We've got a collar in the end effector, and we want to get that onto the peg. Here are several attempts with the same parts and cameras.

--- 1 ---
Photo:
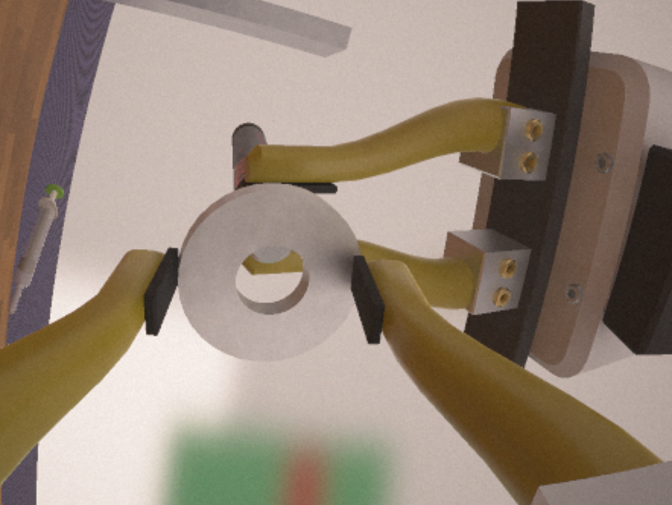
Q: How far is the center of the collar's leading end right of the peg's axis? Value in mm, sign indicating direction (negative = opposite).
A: -1.3
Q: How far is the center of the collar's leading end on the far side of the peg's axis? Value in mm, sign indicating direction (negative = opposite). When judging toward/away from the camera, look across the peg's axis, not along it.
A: 4.1
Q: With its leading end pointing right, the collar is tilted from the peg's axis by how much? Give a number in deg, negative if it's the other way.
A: -6
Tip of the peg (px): (269, 241)

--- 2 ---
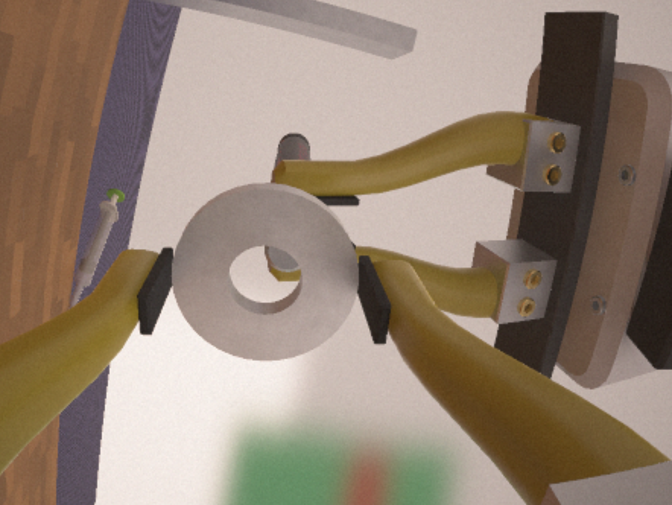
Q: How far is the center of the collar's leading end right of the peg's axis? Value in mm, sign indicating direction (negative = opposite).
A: -3.6
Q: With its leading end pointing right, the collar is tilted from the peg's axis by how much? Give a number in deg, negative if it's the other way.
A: -3
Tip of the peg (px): (287, 252)

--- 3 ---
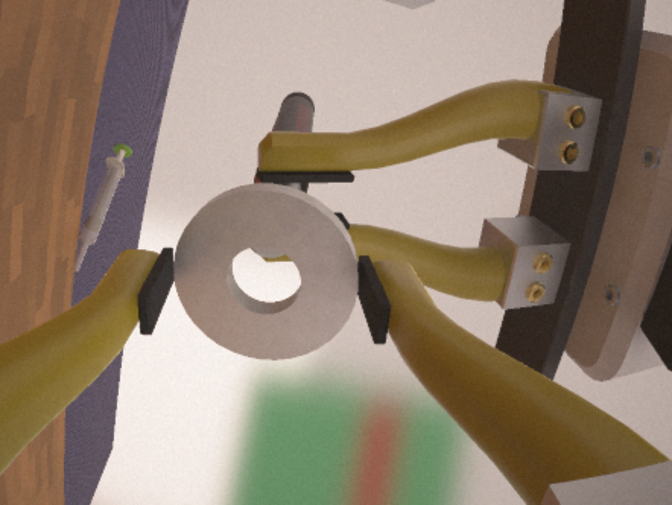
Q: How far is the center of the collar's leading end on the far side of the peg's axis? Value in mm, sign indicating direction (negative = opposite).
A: 5.0
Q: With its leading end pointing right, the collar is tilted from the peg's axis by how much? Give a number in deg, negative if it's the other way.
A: 4
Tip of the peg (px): (269, 237)

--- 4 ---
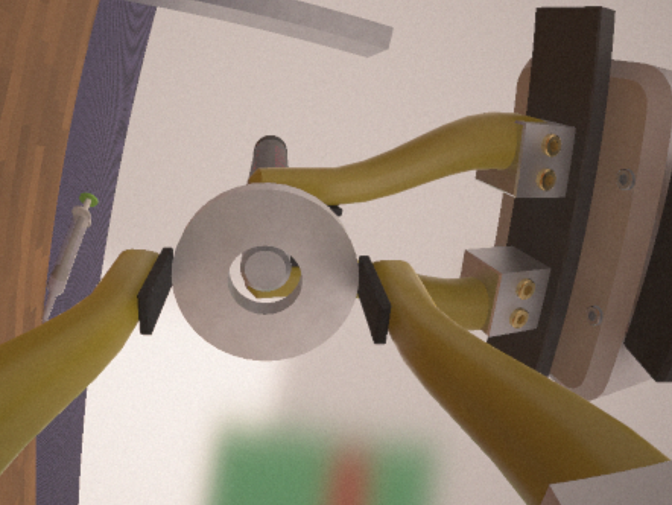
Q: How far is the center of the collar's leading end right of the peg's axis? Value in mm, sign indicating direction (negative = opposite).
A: 0.0
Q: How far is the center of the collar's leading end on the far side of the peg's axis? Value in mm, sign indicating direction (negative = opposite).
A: 0.0
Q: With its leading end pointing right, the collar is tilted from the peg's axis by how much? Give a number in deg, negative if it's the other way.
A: 0
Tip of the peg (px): (265, 270)

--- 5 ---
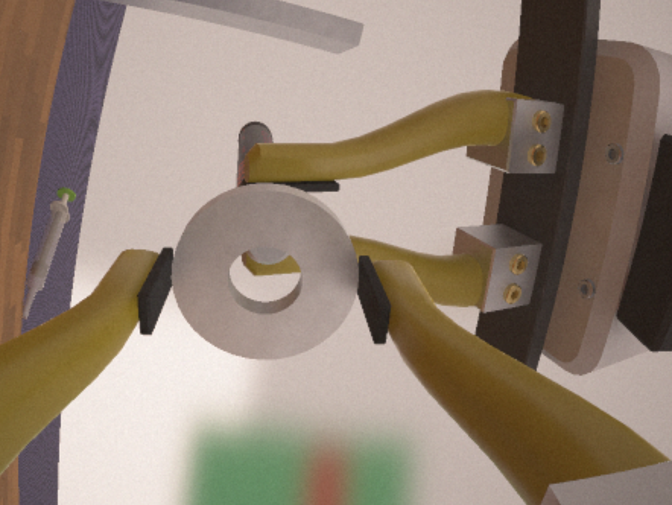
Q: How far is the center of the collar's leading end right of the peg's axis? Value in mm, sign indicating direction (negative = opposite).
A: -1.2
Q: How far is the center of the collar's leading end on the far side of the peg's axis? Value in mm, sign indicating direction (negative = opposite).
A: 4.6
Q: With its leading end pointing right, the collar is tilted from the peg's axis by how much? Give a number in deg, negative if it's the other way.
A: 2
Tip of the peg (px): (268, 242)

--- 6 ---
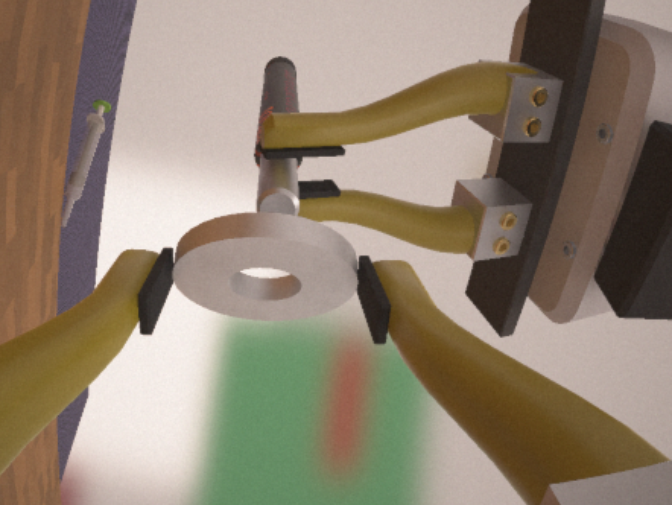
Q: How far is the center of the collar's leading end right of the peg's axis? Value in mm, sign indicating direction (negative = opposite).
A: -1.9
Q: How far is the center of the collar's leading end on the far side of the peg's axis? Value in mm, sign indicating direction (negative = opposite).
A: 0.0
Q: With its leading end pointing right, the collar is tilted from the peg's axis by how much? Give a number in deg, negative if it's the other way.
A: 1
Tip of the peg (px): (277, 209)

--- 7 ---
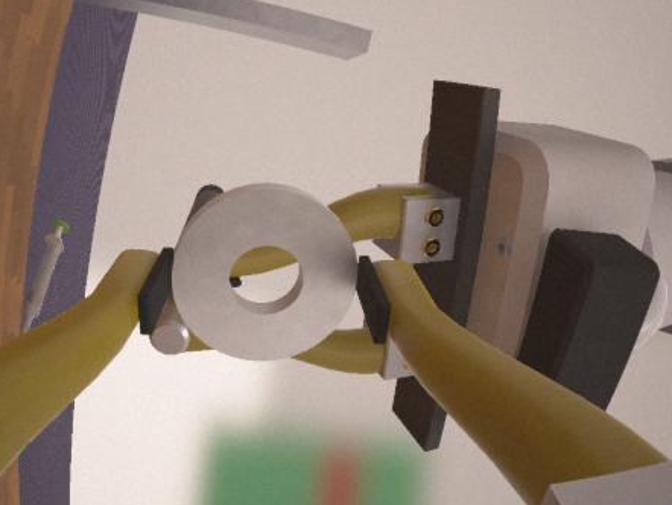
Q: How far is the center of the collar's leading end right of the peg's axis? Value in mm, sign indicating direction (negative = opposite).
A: 15.6
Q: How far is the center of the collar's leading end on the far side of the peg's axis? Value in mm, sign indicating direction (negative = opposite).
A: -26.1
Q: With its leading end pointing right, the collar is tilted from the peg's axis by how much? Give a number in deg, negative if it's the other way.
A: -5
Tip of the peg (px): (168, 340)

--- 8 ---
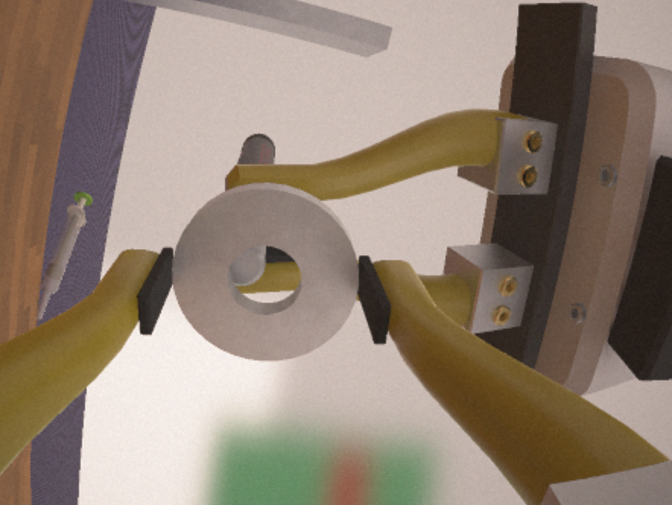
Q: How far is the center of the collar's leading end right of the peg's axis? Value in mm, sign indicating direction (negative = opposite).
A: 4.6
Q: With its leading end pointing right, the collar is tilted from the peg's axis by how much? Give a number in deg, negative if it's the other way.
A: 3
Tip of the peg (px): (239, 265)
